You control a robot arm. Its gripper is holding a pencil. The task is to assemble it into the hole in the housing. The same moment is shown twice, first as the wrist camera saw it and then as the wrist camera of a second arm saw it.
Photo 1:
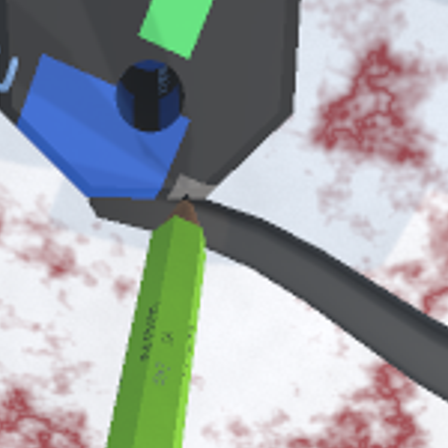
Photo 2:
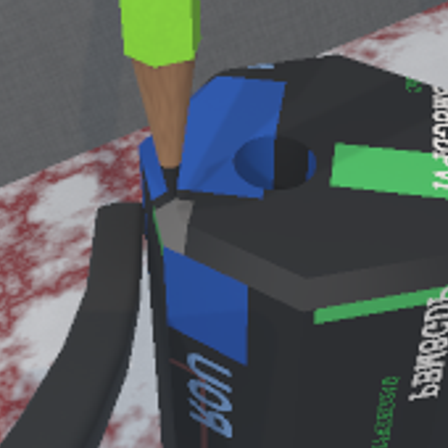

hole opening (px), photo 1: (150, 96)
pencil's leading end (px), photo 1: (186, 197)
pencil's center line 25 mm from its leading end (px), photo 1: (176, 257)
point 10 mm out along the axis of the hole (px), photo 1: (150, 117)
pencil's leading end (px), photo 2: (172, 195)
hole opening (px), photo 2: (274, 162)
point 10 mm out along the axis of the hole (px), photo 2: (277, 98)
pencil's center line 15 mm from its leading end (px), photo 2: (165, 87)
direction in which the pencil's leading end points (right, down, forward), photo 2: [0.04, 0.83, 0.55]
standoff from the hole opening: 2.5 mm
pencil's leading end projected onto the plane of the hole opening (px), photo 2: (173, 210)
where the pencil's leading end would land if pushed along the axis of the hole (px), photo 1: (186, 191)
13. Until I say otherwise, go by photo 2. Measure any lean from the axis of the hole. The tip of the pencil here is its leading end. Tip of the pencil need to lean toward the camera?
No
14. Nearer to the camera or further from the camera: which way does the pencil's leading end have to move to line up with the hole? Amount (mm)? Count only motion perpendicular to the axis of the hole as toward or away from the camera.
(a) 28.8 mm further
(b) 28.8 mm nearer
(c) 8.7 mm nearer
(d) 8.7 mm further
d
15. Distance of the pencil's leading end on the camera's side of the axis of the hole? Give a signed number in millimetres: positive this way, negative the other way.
8.7
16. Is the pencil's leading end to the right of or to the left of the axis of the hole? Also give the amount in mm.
12.4 mm left
